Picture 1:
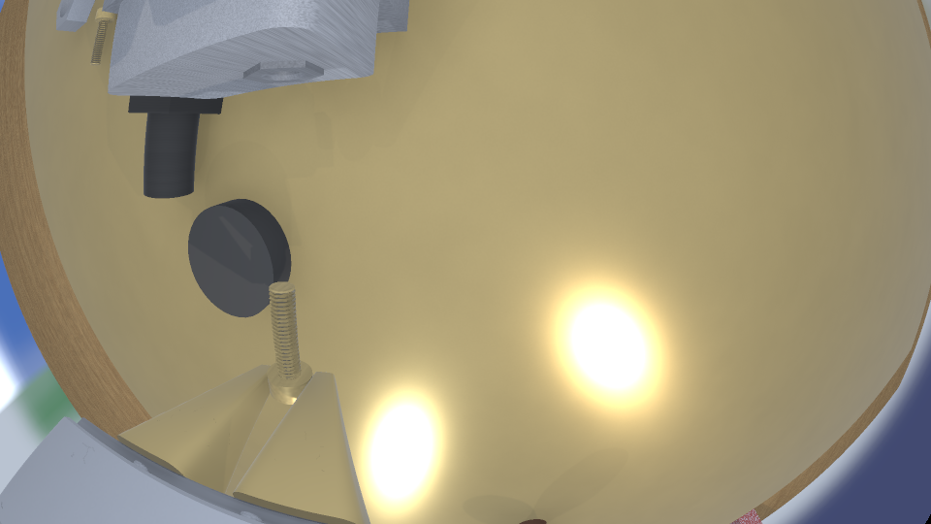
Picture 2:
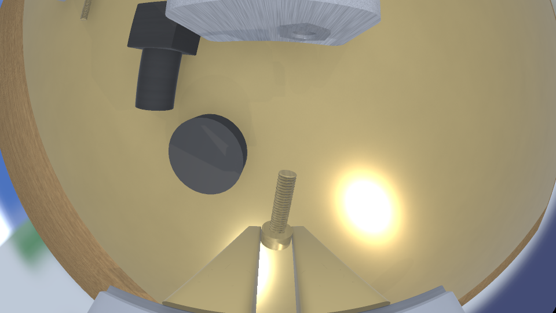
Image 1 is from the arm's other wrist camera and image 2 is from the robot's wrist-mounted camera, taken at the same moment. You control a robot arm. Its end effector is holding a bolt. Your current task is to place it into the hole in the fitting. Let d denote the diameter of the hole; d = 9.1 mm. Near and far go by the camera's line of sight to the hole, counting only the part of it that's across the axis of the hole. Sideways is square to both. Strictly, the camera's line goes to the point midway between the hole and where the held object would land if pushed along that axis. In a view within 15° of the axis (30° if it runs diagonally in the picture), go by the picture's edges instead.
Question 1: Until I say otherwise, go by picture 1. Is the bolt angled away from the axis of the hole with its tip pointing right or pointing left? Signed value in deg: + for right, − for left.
7

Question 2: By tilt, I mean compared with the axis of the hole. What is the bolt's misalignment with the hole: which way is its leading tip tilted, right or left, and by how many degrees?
Right, 7 degrees

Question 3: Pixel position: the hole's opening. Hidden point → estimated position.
(283, 76)

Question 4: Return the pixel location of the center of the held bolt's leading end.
(281, 286)

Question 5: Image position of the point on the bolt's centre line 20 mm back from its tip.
(286, 347)

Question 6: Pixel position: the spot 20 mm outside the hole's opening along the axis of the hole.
(281, 153)

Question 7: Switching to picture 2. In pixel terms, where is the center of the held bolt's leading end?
(287, 173)

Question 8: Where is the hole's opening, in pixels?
(304, 35)

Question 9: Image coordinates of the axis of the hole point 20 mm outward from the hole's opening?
(301, 85)

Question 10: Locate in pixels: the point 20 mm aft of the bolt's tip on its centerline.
(280, 212)

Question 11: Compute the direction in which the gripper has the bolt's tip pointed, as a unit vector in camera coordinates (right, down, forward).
[0.14, -0.95, -0.27]

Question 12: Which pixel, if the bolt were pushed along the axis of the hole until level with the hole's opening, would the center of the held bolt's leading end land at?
(296, 33)

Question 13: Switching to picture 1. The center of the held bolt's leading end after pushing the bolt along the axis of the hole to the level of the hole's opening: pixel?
(270, 77)
